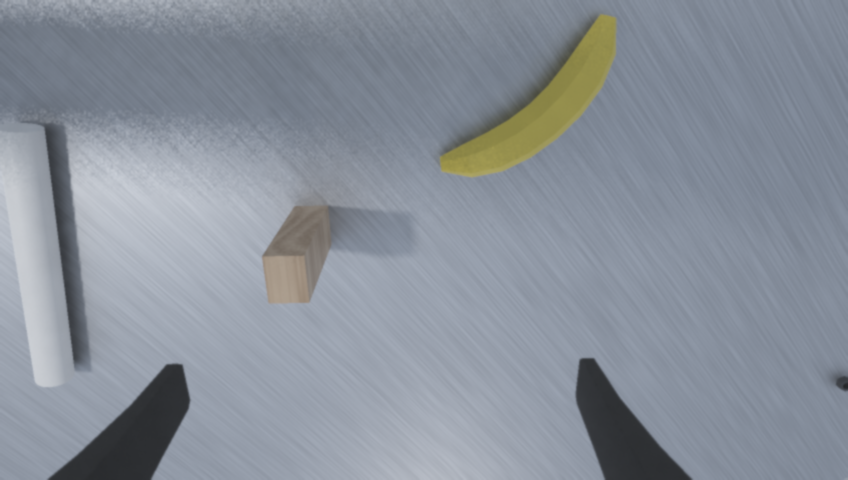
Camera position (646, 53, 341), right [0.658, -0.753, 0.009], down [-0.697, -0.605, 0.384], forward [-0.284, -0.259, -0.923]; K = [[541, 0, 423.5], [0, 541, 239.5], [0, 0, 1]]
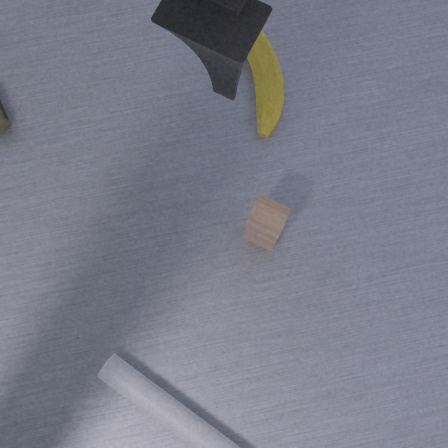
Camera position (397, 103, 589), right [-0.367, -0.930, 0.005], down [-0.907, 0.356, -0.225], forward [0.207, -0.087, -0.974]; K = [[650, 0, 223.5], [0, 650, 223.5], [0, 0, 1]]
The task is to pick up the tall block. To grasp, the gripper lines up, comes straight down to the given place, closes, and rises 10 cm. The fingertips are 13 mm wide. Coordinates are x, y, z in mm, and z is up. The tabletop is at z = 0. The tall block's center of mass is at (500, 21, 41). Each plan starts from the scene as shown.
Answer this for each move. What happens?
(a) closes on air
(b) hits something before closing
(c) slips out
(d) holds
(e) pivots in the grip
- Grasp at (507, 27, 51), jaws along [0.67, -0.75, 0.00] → d
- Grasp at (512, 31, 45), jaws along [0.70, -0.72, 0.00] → d
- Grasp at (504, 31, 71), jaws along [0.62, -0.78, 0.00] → d
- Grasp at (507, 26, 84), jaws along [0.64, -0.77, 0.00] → a
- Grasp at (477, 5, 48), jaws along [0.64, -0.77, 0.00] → a
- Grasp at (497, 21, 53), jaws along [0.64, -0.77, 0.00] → d
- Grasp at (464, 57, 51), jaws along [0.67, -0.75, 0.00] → b
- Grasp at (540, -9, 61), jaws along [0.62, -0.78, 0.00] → b
